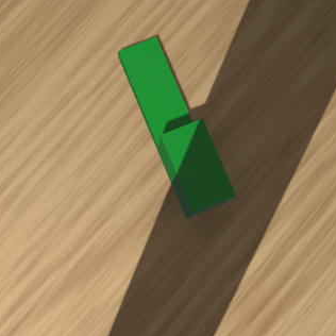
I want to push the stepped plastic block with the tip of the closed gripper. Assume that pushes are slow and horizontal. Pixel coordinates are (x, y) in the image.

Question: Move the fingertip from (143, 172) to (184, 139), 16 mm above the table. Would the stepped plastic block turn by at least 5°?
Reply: Yes.
